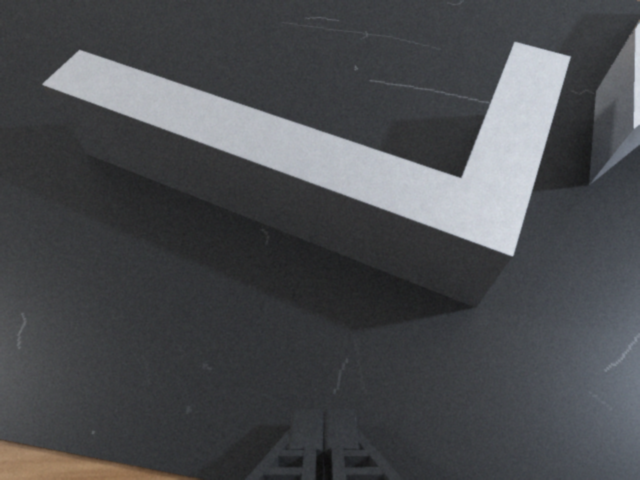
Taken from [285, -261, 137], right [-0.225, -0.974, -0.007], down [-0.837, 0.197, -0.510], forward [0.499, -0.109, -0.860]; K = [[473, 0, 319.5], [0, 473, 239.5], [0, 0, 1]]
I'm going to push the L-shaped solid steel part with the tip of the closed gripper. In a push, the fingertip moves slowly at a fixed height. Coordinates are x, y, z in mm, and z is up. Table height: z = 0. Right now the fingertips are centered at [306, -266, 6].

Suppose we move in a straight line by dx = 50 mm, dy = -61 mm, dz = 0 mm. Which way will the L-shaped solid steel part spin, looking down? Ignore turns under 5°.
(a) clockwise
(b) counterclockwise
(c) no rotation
b
